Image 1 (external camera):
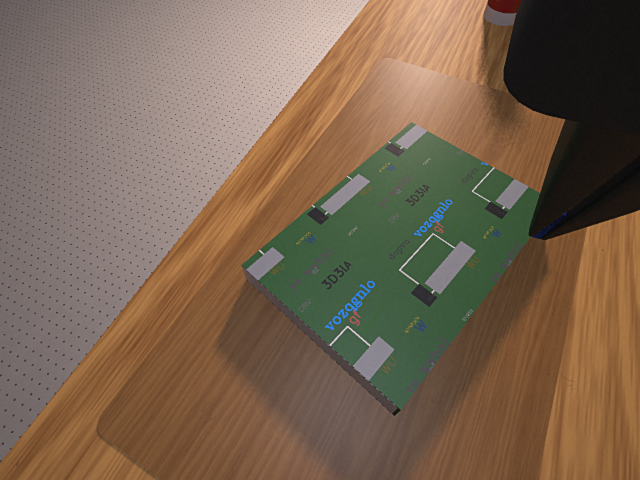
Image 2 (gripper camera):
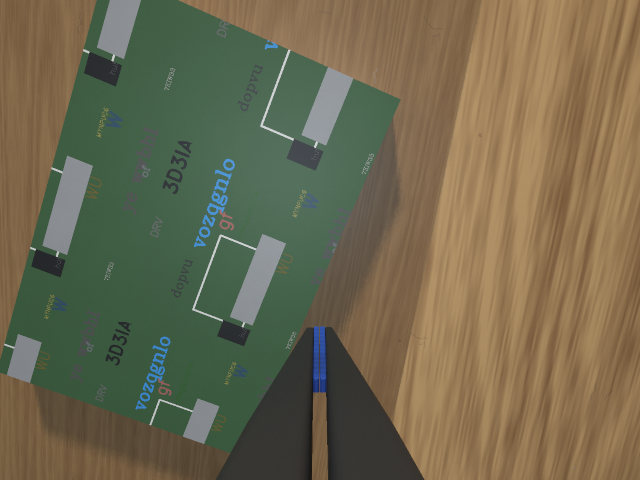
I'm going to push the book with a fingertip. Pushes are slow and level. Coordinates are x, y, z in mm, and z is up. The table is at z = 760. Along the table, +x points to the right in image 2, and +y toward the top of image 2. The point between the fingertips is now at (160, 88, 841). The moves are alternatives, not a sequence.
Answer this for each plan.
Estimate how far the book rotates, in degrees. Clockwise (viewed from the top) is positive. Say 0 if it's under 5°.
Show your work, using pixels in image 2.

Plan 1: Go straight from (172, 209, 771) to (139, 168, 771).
Center of mass: (191, 240)
Path: (345, 26) to (277, 117)
Looking along the push, its line passes 3 mm right of the center of mass.
That leaves almost no lever to turn it.
Answer: 0

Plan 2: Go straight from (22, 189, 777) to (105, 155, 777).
Center of mass: (191, 240)
Path: (19, 69) to (205, 146)
Looking along the push, its line passes 49 mm left of the center of mass.
Pushing on the left turns it clockwise.
Answer: 24

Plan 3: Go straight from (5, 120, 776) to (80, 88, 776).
Center of mass: (191, 240)
Path: (11, 217) to (165, 277)
Looking along the push, its line passes 22 mm right of the center of mass.
Pushing on the right turns it counterclockwise.
Answer: -19
